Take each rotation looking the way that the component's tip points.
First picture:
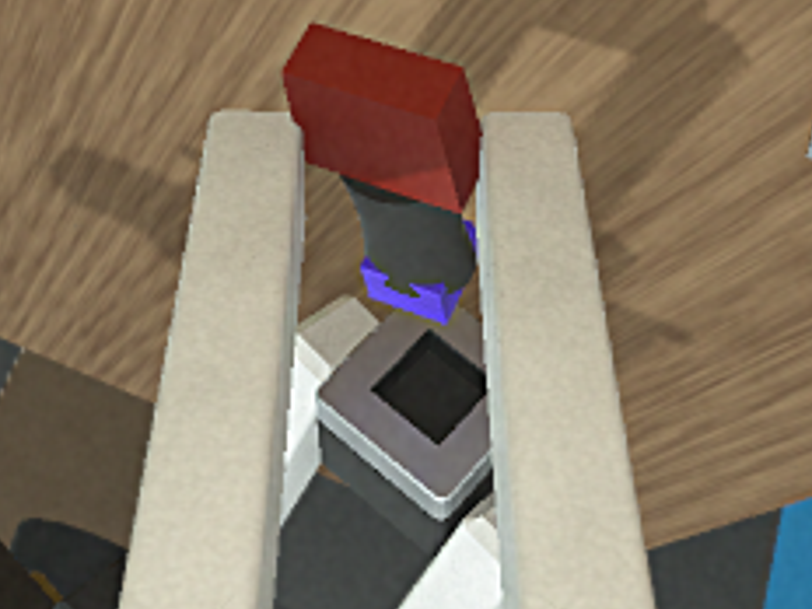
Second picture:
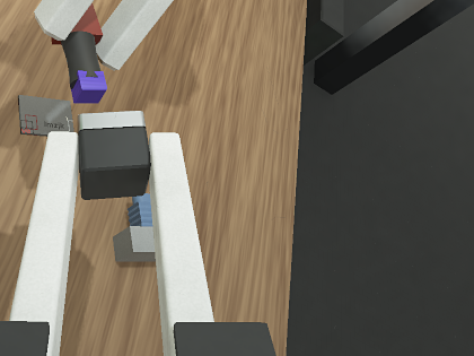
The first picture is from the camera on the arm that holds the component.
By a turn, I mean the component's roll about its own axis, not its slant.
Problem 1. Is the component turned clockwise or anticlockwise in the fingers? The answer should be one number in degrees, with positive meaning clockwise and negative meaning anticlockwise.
25
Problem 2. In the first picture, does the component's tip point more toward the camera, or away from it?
away
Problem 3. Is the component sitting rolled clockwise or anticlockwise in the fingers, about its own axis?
clockwise
